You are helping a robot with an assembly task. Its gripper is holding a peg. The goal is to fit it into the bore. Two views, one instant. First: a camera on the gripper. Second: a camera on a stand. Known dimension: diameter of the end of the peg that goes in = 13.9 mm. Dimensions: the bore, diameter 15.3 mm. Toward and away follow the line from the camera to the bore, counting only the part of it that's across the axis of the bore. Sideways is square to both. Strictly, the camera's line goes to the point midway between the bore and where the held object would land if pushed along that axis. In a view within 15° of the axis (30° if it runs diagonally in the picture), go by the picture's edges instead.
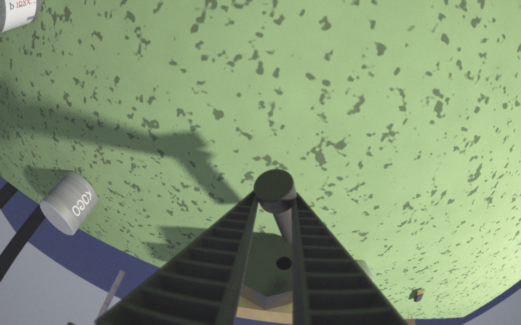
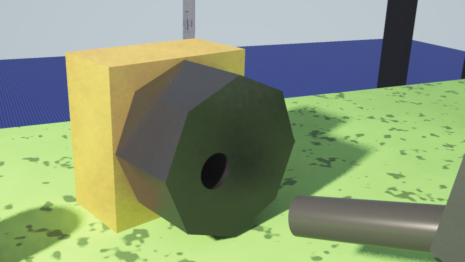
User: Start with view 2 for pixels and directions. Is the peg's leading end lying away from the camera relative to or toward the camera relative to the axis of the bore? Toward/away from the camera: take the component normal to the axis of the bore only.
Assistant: toward

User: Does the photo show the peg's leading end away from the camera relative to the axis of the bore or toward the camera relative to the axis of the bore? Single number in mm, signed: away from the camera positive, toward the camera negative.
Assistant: -1

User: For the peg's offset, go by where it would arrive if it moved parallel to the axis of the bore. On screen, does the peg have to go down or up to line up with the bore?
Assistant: Up

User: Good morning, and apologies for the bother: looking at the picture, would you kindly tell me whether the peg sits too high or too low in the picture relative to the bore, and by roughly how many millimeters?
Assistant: Too low, by 1 mm

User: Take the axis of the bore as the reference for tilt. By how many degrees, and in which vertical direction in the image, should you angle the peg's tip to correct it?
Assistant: 18° up

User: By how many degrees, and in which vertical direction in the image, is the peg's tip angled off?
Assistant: 18° down

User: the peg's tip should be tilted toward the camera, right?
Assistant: no
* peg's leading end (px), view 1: [290, 235]
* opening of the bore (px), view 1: [283, 263]
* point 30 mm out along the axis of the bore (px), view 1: [287, 245]
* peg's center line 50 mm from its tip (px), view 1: [280, 203]
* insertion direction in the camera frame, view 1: [-0.02, 0.80, 0.59]
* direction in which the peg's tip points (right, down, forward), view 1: [0.24, 0.65, 0.72]
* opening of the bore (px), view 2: [215, 171]
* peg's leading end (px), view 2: [298, 215]
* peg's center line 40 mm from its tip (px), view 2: [420, 227]
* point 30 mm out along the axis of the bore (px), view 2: [270, 197]
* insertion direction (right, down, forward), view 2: [-0.67, -0.26, 0.69]
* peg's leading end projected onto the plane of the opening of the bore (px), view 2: [212, 173]
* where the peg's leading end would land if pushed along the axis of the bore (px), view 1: [285, 262]

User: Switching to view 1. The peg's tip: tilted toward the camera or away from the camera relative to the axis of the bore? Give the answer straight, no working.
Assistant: away

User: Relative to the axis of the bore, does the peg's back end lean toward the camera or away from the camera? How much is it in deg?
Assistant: toward, 14°

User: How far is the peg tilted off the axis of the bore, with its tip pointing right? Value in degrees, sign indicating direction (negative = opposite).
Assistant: 12

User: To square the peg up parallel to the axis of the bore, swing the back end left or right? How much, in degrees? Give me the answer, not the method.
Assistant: right, 12°
